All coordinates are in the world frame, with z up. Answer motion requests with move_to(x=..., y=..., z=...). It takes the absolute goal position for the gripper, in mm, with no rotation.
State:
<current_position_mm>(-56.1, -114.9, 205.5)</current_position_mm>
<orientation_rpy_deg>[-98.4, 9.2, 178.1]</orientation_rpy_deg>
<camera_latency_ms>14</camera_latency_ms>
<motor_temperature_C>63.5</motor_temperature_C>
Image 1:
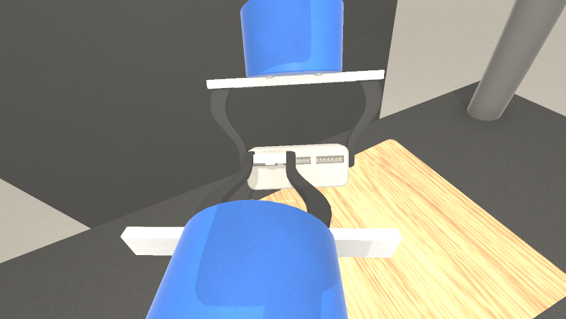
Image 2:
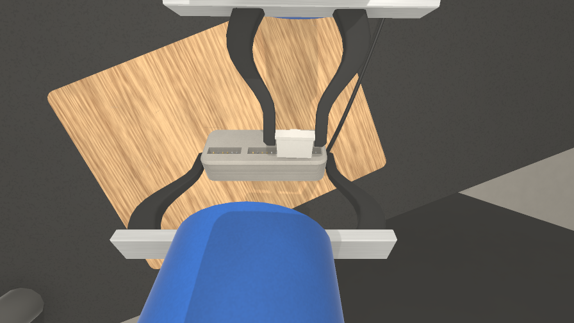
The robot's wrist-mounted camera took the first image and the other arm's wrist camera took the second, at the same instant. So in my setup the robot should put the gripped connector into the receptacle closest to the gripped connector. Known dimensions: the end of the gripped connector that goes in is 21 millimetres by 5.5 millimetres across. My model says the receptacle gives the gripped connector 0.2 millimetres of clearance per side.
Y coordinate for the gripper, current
-114.9 mm
